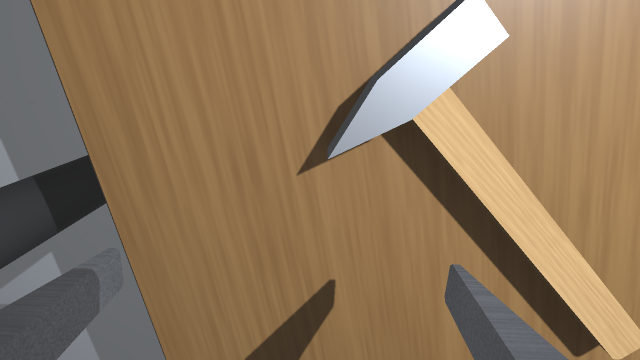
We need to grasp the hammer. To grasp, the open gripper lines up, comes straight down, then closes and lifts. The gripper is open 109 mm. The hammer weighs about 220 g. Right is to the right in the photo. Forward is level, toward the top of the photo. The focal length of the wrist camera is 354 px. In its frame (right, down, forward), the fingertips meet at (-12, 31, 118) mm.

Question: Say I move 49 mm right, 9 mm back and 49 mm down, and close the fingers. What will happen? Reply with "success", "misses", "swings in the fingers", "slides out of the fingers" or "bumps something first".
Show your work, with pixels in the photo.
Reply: Open fingertips: (284, 227) and (514, 238)
Their height above the table: 5 mm
Way in: a finger hits the hammer at (532, 236).
Answer: bumps something first
